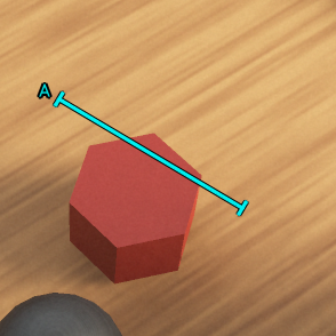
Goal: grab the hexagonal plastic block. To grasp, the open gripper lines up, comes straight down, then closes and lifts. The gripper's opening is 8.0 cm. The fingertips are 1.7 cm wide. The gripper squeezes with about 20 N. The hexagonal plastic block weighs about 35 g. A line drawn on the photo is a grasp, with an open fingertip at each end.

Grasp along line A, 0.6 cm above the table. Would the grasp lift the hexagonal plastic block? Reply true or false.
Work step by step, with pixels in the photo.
Open fingertips: (59, 99) and (242, 208)
Way in: clear.
The fingers overlap it by 2.3 cm from their tips.
They only catch its edge, so the first finger pushes it aside.
Answer: false
